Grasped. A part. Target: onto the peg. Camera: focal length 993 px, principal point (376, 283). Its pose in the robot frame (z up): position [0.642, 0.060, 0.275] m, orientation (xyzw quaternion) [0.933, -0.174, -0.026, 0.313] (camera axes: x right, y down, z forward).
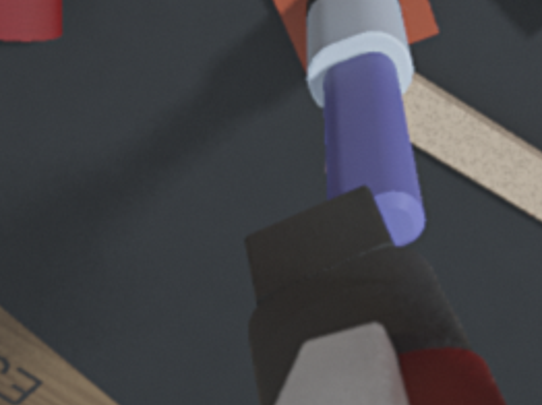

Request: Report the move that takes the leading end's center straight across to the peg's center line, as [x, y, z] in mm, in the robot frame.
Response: [9.4, -1.2, 0.0]
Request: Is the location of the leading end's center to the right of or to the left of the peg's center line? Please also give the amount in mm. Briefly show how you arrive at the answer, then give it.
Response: Leading end at (324, 249), peg at (377, 231)
Gap along the axis ≈ 1.9 mm
Pushed straight on, it lands at (323, 243)
Its miss has a component of 54.1 px to the left
Scale that way ≈ 5.78 px/mm
Offset = 54.1 / 5.78 = 9.4 mm
Answer: left, 9.4 mm
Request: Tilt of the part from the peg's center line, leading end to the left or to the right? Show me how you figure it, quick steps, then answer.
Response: Leading end at (324, 249)
20 mm back along its center line: (344, 314)
If it were straight, that would be at (326, 322)
The difference has a component of 19.1 px to the right
At about 6.44 px/mm, that's 19.1 / 6.44 = 3.0 mm
Its rear end leans asin(3.0 / 20) = 9° that way, so its leading end points to the left
Answer: left
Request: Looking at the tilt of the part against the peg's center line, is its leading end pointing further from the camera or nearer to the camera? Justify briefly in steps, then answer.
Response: If it were straight, the part would be seen about 34° from end-on
It's seen about 32° from end-on
Its rear end leans 34 - 32 = 2° nearer to the camera, so its leading end points further from the camera
Answer: further
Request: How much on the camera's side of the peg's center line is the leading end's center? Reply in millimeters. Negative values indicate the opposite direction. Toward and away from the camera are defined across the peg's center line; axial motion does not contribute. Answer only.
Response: -1.7
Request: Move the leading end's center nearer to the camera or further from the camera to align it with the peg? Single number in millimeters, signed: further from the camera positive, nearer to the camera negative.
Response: -1.7
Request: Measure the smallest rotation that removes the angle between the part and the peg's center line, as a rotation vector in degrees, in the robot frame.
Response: [0, -9, 0]
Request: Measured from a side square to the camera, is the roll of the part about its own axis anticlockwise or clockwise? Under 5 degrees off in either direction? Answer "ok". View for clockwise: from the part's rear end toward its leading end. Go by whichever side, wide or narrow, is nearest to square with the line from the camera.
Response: anticlockwise
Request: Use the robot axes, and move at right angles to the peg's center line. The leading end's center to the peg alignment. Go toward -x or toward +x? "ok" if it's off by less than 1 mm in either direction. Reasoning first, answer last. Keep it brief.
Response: Move to the right ≈ 9.4 mm, along [0.95, -0.30, 0.00]
Move further from the camera ≈ -1.7 mm, along [-0.30, -0.95, 0.00]
x: 9.4 × 0.95 + -1.7 × -0.3 = 9.4 mm
Answer: +x
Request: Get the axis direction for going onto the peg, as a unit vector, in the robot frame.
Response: [0.00, 0.00, -1.00]
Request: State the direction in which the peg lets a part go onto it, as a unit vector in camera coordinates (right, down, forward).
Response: [-0.06, -0.59, 0.80]
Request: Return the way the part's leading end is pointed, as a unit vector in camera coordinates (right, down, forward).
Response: [-0.20, -0.53, 0.82]
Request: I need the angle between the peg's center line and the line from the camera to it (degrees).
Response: 34 degrees
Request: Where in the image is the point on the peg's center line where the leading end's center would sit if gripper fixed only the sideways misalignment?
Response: (378, 237)
